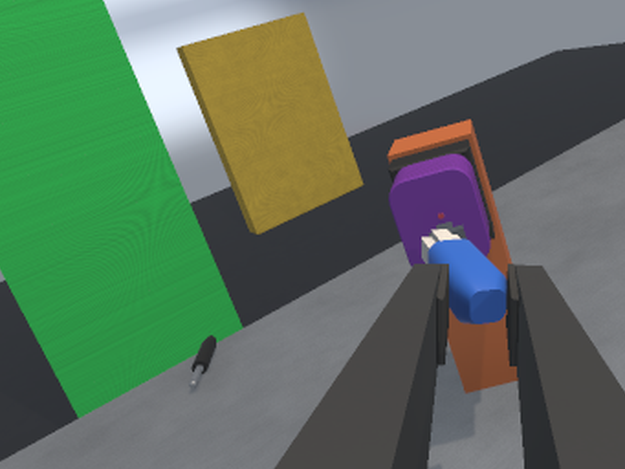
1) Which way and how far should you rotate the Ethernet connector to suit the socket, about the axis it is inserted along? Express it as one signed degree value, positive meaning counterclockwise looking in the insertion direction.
+16°
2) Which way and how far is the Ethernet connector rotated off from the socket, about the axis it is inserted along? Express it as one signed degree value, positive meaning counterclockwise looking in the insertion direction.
-16°
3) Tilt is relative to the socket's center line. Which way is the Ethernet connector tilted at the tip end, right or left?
Left
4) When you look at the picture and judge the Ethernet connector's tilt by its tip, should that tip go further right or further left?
The tip should go further right.
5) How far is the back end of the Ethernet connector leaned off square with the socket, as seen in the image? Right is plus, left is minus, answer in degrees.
16°
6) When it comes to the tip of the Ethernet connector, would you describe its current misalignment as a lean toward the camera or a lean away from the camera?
Away
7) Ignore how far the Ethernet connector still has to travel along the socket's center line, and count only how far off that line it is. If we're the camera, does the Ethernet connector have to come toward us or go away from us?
away from us
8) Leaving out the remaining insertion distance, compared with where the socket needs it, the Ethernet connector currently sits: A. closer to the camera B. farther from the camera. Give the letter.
A
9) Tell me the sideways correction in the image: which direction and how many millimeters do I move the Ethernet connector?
Right, 2.8 mm
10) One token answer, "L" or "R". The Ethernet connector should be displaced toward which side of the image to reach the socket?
R
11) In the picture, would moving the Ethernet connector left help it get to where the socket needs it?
No
